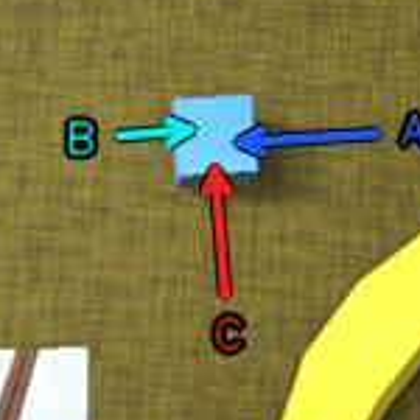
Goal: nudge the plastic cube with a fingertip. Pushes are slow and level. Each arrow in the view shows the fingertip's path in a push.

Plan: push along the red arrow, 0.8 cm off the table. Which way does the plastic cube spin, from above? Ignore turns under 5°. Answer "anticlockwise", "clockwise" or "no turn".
no turn
